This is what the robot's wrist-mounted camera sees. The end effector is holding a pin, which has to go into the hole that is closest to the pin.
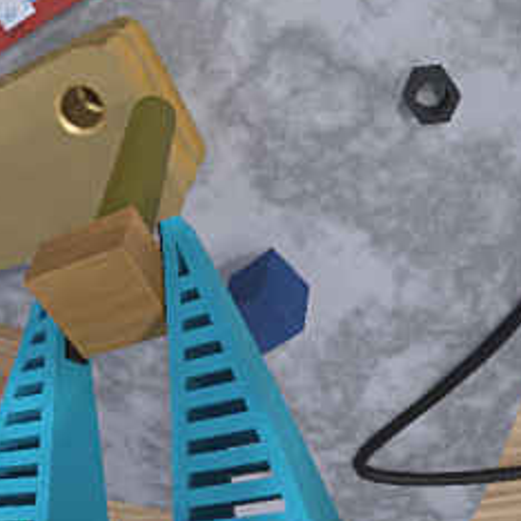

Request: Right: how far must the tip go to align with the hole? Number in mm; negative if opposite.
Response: -22.6

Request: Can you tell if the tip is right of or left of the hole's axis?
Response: Right

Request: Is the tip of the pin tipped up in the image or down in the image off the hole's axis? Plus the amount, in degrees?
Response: 2° up

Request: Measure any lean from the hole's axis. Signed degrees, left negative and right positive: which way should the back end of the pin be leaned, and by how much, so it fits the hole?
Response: -8°

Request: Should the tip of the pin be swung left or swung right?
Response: It should be swung right.

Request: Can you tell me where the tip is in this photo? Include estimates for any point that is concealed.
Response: (154, 113)

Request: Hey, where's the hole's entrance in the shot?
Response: (79, 109)

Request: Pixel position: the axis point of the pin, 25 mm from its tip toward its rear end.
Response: (143, 157)

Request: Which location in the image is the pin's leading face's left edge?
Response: (138, 111)

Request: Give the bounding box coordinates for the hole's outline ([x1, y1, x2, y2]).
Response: [58, 88, 101, 131]

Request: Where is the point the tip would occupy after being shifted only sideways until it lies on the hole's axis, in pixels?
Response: (78, 110)

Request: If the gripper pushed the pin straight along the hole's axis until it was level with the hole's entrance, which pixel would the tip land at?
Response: (155, 112)
